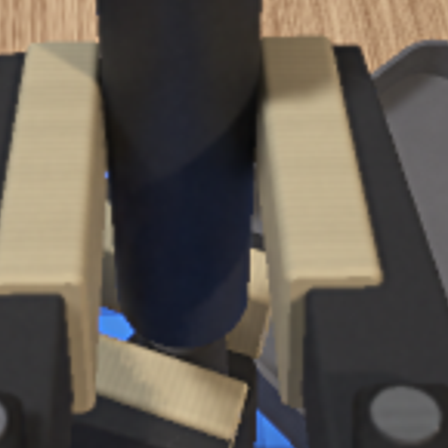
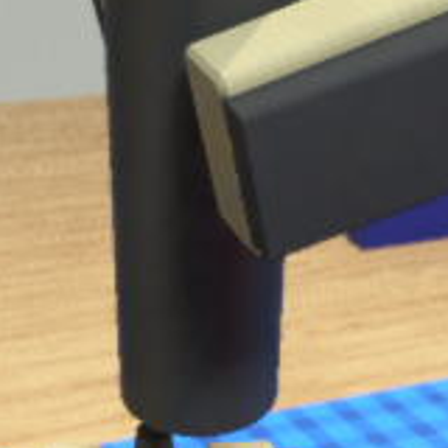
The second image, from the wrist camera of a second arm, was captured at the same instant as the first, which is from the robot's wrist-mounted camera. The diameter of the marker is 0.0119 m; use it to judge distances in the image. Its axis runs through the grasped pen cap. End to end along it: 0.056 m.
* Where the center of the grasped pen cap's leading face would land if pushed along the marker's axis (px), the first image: (183, 308)
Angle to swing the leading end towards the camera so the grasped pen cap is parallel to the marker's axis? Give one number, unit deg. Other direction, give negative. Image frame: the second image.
0
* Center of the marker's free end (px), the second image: (153, 430)
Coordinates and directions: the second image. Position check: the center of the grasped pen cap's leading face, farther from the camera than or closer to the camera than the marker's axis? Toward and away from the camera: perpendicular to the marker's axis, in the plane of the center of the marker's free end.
Farther
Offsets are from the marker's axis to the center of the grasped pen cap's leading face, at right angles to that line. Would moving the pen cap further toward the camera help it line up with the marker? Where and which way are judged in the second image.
Yes
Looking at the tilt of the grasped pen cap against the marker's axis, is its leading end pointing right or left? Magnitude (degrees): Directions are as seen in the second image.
0 degrees
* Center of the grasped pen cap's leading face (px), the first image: (182, 291)
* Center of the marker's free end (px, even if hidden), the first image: (181, 274)
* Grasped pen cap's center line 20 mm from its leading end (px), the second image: (199, 208)
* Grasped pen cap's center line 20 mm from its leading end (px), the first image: (181, 185)
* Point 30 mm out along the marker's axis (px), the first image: (176, 112)
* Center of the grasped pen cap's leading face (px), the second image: (198, 390)
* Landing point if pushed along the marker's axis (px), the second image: (198, 418)
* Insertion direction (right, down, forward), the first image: [0.03, 0.74, 0.67]
